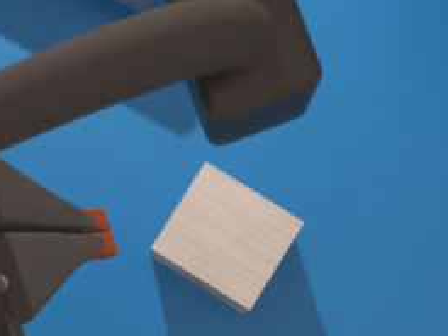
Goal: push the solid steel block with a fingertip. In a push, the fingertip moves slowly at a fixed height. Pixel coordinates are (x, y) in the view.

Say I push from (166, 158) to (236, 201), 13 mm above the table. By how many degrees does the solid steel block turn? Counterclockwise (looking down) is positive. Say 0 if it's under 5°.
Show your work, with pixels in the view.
In the view, it goes mostly right.
The center of mass is at (224, 239).
The push's line passes above the center of mass.
Pushing right, above the center of mass, turns it clockwise.
Answer: -31
